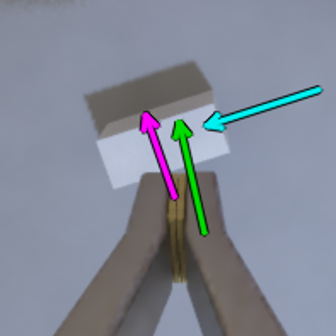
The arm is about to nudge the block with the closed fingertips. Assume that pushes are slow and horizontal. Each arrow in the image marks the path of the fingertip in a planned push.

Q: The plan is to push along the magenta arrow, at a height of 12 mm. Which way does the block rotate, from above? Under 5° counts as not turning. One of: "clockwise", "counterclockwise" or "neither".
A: clockwise
